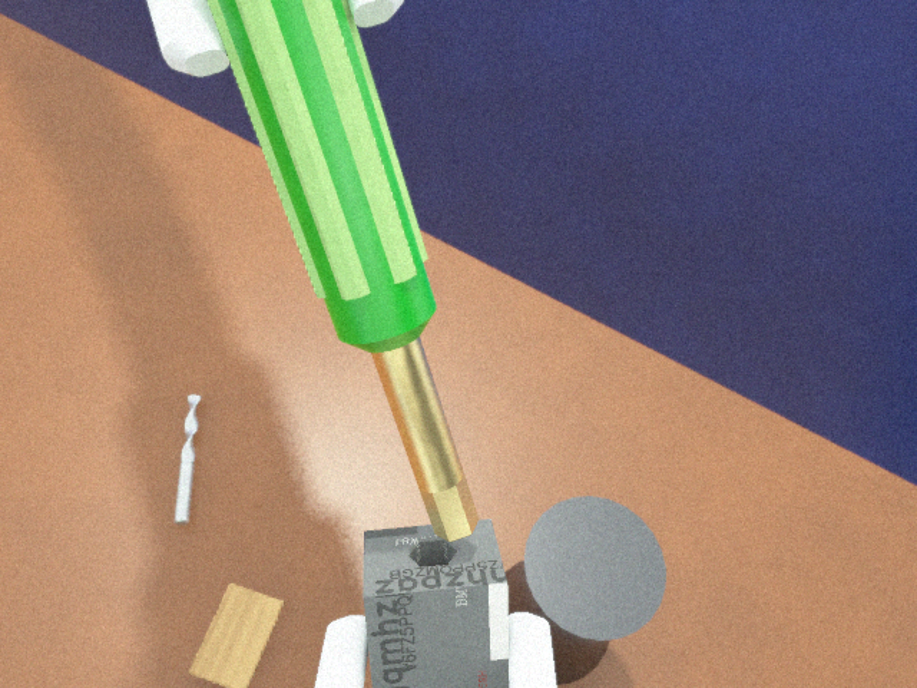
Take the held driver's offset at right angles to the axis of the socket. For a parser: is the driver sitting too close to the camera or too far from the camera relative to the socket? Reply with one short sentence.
It is too close to the camera.

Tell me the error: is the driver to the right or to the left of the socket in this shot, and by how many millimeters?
To the right, 4.4 millimeters

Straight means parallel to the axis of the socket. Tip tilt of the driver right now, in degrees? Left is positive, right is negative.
-14°
